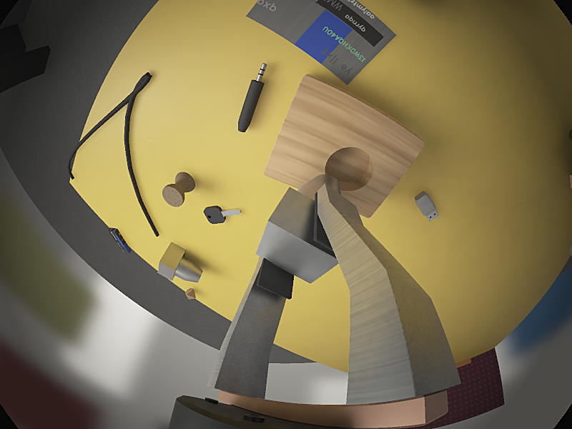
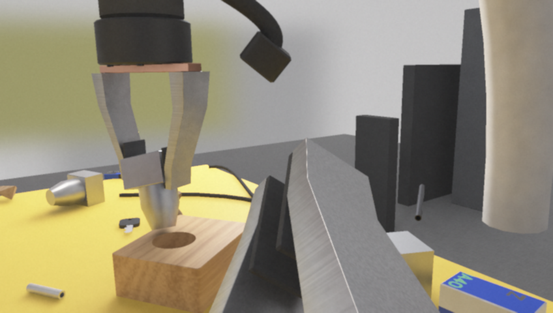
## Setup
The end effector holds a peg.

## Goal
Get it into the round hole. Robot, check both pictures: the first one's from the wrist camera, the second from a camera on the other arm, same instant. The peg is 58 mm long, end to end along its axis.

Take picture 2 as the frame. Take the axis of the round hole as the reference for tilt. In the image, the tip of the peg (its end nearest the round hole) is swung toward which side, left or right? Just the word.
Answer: right
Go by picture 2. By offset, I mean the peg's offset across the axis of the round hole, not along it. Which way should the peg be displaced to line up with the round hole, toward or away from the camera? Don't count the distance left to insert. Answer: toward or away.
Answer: toward
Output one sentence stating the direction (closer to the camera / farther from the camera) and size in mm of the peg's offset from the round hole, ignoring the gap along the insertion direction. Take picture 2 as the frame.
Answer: The peg is 17 mm farther from the camera.
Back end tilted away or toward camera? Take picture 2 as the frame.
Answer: away
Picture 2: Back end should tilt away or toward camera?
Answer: toward
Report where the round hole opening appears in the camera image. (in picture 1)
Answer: [349, 170]
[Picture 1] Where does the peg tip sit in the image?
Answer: [326, 185]
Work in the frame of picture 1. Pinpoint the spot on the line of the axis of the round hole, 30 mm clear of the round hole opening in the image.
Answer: [356, 196]
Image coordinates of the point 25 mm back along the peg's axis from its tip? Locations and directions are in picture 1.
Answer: [314, 212]
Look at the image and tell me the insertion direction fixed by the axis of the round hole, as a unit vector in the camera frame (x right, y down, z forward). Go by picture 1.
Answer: [0.12, -0.63, 0.76]
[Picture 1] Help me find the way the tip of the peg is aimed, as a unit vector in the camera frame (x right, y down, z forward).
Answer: [0.41, -0.69, 0.60]
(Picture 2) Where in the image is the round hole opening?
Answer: [174, 239]
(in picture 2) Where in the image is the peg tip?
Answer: [163, 228]
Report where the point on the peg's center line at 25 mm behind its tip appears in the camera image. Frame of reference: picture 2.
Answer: [159, 196]
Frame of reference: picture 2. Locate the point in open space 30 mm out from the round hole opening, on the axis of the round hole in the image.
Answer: [171, 201]
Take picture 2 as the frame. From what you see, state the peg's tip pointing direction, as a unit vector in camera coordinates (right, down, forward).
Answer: [0.17, 0.98, -0.10]
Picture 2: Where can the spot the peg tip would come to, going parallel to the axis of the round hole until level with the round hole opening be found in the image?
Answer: [164, 232]
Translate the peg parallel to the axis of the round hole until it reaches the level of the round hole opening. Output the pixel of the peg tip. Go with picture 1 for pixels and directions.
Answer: [326, 182]
